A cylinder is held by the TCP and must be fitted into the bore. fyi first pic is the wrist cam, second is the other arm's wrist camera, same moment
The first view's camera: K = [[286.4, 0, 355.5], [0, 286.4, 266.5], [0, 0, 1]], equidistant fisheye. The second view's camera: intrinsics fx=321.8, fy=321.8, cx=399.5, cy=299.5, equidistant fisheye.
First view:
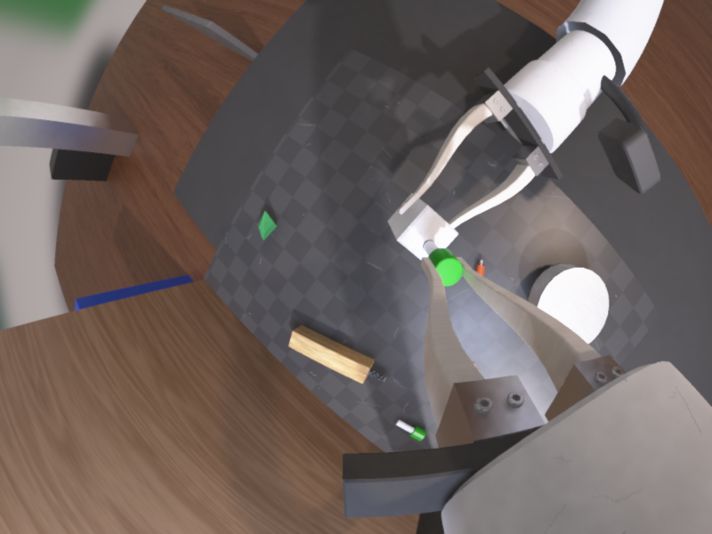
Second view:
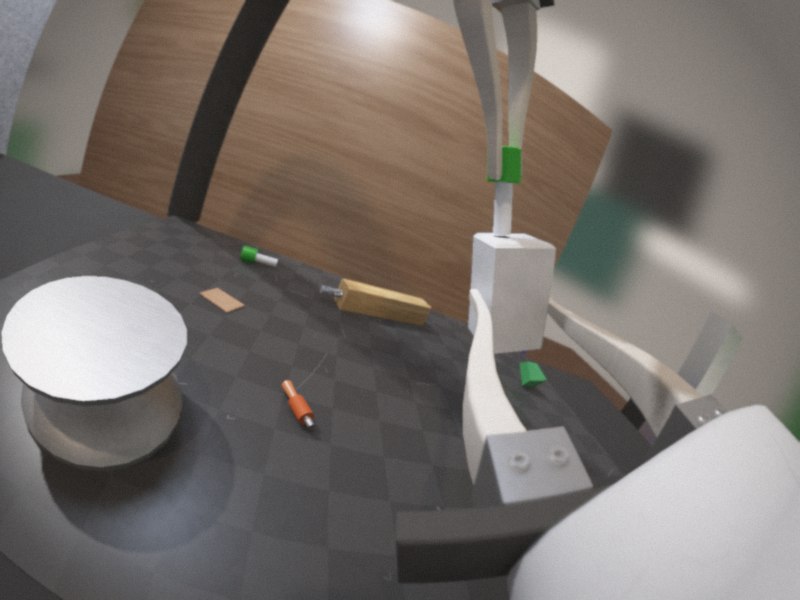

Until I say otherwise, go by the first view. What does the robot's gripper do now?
It's lined up and straight, so guide it straight in.
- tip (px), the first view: (429,246)
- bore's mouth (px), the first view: (429,245)
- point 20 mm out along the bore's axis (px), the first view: (437,257)
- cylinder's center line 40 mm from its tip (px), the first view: (448,272)
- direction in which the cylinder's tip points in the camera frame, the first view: [-0.01, -0.40, 0.92]
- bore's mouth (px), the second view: (501,236)
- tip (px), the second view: (501,233)
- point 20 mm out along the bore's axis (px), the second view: (503,194)
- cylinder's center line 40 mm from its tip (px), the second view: (504,148)
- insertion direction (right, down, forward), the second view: [0.01, 0.94, 0.35]
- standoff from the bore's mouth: 1.4 mm
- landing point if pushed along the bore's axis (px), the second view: (501,236)
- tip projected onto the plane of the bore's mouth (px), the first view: (429,245)
